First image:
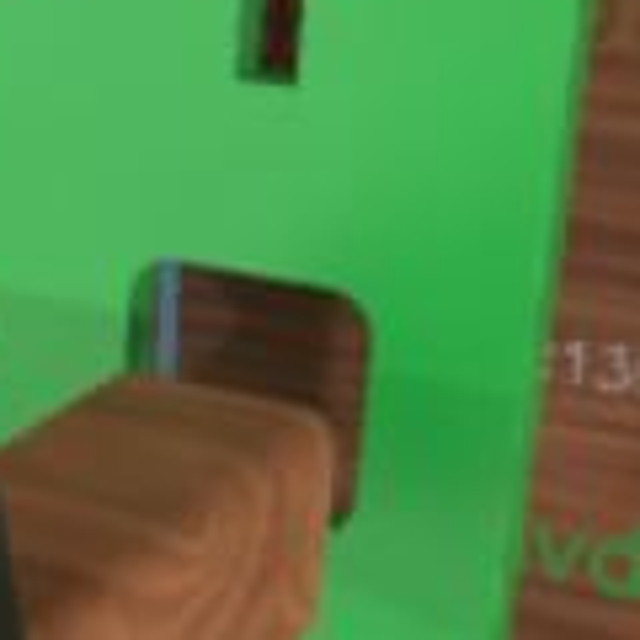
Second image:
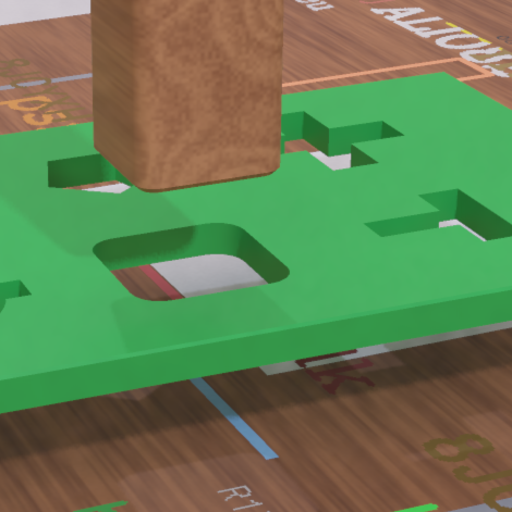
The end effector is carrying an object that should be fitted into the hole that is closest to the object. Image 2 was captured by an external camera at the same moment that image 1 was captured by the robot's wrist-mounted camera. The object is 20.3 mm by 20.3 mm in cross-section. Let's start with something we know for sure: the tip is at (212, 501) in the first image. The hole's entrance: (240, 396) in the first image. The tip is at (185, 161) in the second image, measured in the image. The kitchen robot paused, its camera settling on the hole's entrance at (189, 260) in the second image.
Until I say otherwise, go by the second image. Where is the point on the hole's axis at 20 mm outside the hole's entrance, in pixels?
(189, 124)

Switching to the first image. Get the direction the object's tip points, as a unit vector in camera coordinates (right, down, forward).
[0.56, -0.30, 0.77]

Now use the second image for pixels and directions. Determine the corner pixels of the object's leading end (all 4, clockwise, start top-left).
(95, 148), (222, 130), (279, 174), (144, 194)

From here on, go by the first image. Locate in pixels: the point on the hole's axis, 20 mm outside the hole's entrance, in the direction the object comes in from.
(140, 468)

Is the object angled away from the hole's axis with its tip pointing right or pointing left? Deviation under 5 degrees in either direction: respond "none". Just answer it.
none

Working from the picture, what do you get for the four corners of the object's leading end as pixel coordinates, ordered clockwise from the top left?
(116, 372), (331, 418), (310, 632), (105, 575)

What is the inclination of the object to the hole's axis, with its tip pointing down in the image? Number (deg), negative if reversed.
0

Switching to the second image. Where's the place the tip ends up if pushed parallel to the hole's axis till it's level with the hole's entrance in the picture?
(185, 277)

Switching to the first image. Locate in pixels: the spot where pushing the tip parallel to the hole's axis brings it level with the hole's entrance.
(293, 437)

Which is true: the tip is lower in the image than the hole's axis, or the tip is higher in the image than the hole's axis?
lower

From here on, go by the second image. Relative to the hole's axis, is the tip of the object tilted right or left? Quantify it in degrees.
0 degrees
